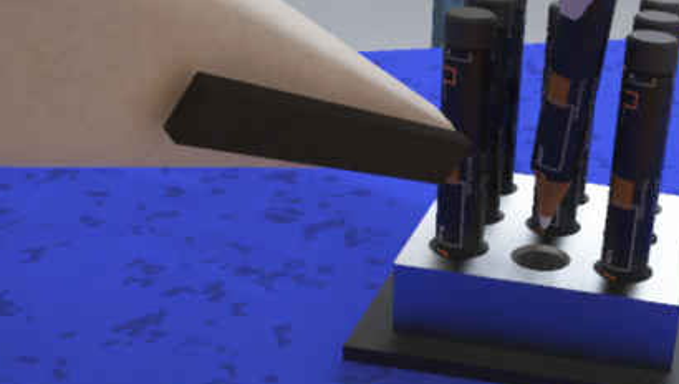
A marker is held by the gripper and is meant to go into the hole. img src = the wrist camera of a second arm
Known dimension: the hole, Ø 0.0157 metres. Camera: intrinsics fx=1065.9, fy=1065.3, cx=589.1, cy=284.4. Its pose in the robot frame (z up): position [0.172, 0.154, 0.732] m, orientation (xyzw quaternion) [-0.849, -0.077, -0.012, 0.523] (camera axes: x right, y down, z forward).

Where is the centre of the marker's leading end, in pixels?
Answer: [543, 227]

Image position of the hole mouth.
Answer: [540, 257]

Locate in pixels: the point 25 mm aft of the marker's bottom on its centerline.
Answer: [557, 157]

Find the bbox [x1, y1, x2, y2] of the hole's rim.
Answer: [515, 246, 566, 269]

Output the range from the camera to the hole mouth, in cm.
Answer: 32.7 cm

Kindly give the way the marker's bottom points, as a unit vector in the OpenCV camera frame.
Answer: [-0.19, 0.79, 0.59]

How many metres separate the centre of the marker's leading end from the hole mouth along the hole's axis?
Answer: 0.0093 m

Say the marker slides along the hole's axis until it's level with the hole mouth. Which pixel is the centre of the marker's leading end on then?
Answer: [540, 255]

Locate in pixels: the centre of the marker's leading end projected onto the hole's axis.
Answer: [543, 230]

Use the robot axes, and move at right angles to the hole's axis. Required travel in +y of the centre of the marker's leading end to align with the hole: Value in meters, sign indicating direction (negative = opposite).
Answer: -0.0016

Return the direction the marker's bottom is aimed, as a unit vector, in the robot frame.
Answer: [-0.11, 0.15, -0.98]

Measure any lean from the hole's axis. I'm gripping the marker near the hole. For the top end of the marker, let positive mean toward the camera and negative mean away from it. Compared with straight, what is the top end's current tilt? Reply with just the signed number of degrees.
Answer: 9

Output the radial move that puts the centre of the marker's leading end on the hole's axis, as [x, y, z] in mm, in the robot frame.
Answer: [0.2, -1.6, 0.0]

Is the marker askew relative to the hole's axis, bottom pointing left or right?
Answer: left

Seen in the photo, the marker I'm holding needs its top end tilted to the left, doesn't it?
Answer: Yes

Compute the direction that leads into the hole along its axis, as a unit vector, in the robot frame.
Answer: [0.00, 0.00, -1.00]

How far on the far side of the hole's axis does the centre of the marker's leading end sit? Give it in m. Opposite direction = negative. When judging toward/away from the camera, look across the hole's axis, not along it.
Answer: 0.0016
